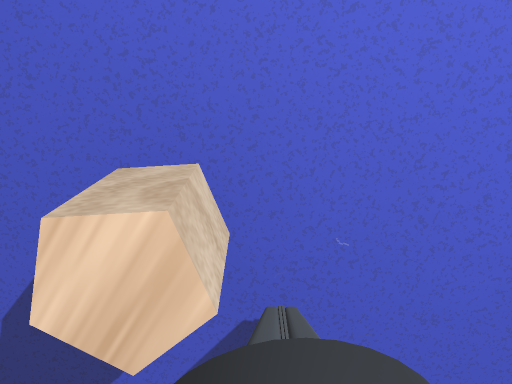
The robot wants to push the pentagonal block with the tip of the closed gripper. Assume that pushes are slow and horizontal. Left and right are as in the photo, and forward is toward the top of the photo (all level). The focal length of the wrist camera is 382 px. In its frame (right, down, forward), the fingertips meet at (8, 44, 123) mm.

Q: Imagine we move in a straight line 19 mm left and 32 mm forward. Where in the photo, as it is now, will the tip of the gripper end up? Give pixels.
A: (219, 234)

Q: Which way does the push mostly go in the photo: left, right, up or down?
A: up

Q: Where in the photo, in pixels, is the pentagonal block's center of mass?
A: (146, 247)

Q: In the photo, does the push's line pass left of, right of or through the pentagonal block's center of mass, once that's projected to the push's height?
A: Right of it

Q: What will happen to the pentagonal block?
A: It slides, and turns counterclockwise by about 35° (seen from above).
